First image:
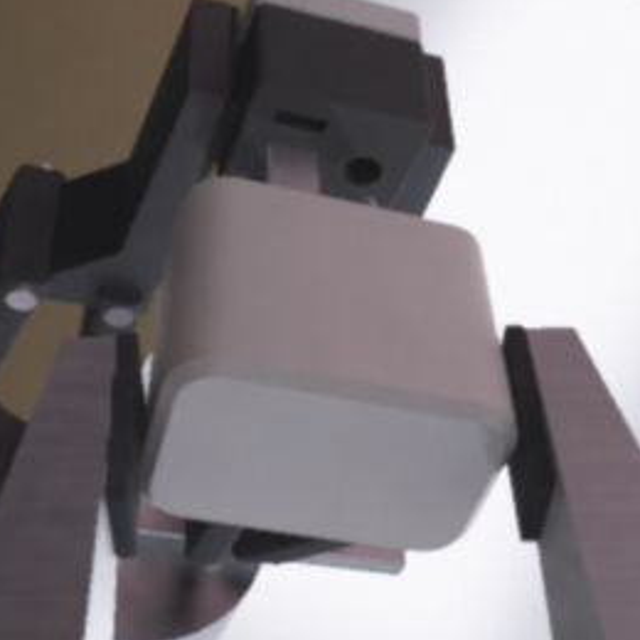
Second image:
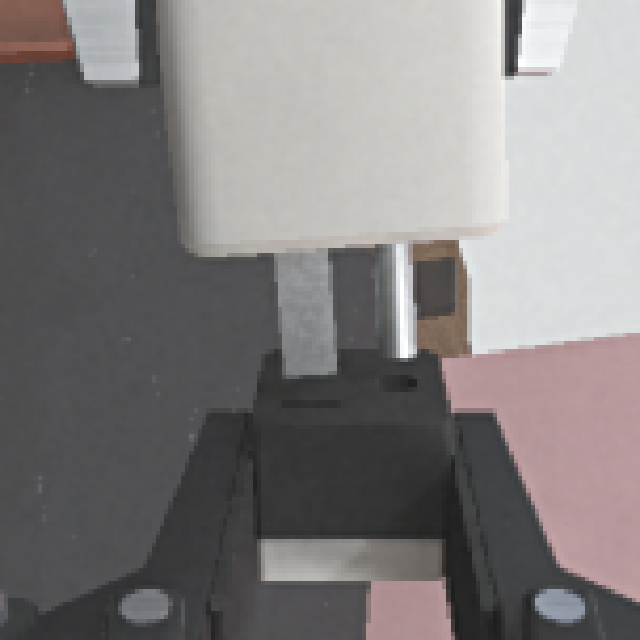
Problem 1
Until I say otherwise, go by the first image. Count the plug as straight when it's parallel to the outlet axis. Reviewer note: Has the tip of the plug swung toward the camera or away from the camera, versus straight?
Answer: The tip has swung 10° away from the camera.
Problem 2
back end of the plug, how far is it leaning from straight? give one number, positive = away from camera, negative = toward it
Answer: -10°
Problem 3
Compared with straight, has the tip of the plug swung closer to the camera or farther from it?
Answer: farther
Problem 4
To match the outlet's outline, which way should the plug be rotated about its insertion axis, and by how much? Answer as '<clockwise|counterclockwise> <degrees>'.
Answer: clockwise 3
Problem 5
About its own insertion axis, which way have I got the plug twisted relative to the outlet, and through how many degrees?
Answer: Counterclockwise, through 3 degrees.
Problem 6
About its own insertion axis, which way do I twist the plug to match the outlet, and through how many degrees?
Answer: Clockwise, through 3 degrees.
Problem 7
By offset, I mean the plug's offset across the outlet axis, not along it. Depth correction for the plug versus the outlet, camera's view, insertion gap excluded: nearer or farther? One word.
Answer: nearer
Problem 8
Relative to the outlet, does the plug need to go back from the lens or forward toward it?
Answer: Forward toward the lens, 2.2 mm.
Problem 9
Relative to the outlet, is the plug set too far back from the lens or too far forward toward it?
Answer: Too far back from the lens, 2.2 mm.
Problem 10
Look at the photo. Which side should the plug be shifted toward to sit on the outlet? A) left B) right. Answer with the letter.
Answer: B
